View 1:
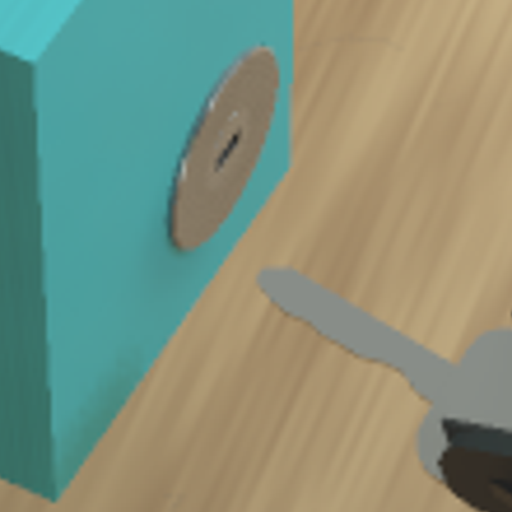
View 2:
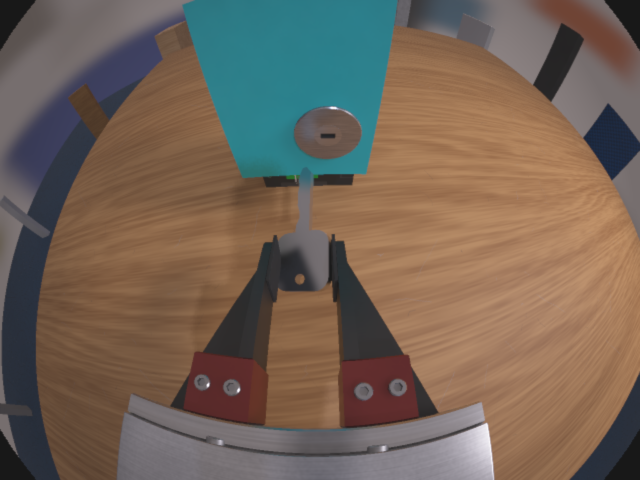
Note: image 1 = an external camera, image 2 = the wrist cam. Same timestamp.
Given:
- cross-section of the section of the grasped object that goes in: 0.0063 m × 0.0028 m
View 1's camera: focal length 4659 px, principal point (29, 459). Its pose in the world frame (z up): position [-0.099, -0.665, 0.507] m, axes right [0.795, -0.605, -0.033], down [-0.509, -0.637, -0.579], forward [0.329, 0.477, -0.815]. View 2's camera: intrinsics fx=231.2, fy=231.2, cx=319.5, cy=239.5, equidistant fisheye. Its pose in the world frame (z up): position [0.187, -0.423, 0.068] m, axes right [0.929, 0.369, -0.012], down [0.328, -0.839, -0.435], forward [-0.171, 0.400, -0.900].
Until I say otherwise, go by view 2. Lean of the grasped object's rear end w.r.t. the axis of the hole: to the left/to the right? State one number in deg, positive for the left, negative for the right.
1

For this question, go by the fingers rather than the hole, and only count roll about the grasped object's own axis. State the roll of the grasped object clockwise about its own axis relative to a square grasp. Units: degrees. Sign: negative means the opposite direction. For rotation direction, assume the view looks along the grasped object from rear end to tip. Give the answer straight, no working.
-24

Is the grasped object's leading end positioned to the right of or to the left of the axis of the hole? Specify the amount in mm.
left, 9.9 mm

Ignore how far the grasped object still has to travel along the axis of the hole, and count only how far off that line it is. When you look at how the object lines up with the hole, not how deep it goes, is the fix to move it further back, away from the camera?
No

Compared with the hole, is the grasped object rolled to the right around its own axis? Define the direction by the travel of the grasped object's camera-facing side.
no

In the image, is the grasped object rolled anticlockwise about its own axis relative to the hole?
yes

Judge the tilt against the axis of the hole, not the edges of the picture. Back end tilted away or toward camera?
away

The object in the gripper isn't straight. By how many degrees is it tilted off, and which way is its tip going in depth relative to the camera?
10°, tip toward the camera
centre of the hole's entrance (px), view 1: (227, 150)
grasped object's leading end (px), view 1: (259, 276)
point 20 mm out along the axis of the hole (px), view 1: (354, 204)
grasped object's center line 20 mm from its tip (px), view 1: (381, 349)
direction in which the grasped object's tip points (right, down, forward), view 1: [-0.84, -0.51, 0.18]
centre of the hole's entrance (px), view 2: (328, 135)
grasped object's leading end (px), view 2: (306, 169)
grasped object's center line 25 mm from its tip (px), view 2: (303, 220)
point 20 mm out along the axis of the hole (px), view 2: (329, 167)
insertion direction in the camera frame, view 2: [-0.01, -0.90, 0.44]
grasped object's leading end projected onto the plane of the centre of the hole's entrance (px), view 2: (306, 153)
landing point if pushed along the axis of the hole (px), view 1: (192, 247)

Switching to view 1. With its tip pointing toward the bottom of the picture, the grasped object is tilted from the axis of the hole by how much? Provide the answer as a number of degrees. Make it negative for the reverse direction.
-7
